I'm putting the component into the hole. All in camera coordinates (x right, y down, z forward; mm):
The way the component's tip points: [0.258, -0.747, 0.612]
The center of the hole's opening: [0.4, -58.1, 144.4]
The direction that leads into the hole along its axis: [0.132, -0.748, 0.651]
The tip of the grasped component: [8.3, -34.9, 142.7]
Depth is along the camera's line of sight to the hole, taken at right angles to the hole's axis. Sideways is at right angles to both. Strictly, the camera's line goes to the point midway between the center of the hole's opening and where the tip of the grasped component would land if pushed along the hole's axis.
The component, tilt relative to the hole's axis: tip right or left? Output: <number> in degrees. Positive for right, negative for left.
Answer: 7

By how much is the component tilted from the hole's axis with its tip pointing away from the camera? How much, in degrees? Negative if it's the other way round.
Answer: -3

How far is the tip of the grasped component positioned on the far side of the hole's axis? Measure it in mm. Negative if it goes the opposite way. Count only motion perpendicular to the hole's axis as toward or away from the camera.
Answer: 12.0

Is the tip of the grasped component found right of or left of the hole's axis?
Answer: right
